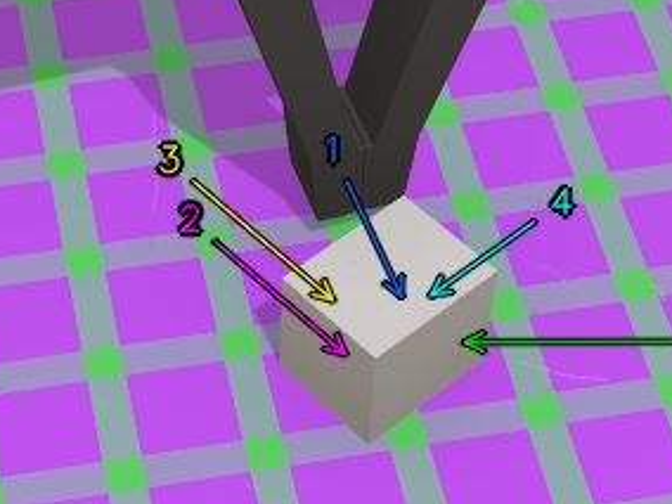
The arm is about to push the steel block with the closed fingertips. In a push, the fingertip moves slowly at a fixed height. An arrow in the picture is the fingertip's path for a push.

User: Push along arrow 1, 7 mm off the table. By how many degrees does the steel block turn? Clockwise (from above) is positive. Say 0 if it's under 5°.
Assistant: 24
